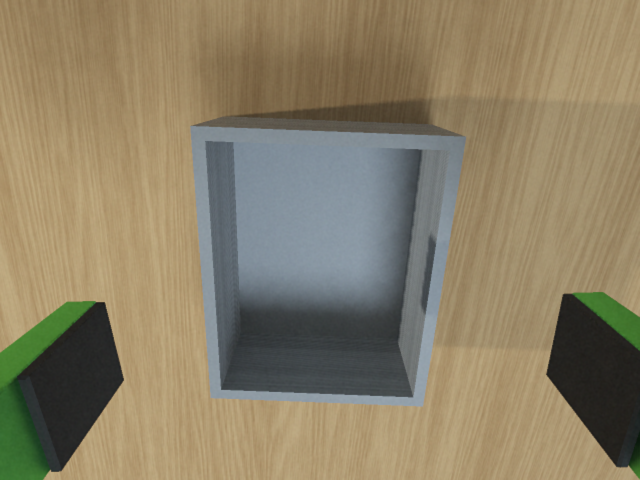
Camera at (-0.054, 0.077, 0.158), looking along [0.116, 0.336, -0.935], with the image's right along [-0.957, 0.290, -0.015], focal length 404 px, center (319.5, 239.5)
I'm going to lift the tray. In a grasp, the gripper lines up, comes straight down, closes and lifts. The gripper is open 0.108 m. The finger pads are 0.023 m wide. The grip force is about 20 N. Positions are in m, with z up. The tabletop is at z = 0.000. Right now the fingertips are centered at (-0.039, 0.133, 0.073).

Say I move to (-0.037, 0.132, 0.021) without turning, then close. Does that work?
Yes

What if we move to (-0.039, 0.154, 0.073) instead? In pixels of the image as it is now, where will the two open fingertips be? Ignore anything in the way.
(153, 407) and (561, 402)

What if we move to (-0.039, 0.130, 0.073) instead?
(111, 334) and (552, 327)
